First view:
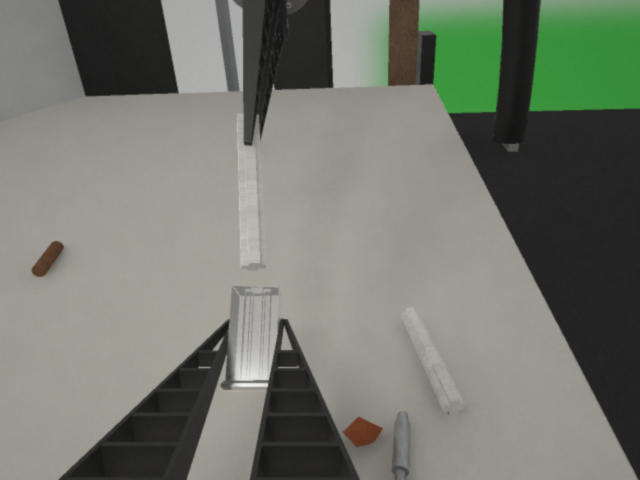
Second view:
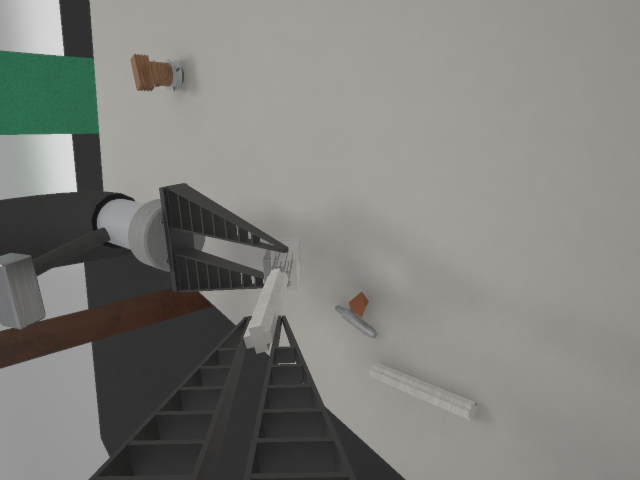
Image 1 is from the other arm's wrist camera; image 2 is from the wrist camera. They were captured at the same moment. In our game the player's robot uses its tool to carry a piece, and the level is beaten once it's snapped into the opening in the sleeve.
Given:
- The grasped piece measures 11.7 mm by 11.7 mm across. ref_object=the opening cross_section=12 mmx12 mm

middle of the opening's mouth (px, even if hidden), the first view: (258, 290)
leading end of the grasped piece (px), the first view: (253, 267)
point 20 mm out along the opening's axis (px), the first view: (260, 250)
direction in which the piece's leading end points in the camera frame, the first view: [0.09, 0.93, -0.37]
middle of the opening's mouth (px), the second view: (280, 275)
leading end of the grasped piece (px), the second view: (278, 278)
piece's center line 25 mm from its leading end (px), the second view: (273, 291)
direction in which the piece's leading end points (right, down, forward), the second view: [0.01, -0.20, 0.98]
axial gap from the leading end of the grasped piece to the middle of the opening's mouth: 11.7 mm
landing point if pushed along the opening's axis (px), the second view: (279, 271)
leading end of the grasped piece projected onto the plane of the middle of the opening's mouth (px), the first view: (252, 290)
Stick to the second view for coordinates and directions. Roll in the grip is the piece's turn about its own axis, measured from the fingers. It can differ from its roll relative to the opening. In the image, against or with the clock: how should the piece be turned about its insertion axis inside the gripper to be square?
with the clock
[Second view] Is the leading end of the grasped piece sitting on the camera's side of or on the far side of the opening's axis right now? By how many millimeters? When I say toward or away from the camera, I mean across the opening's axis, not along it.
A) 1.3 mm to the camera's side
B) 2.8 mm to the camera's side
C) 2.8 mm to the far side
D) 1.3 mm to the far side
B
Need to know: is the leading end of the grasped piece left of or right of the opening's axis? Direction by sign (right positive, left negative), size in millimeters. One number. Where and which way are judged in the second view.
-0.9
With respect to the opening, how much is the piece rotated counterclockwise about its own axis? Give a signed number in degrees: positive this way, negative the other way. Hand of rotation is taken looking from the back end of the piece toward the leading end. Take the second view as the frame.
+13
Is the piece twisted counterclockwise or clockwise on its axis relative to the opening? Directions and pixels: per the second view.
counterclockwise
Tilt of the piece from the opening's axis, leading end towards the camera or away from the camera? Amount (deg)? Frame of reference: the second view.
5 degrees away
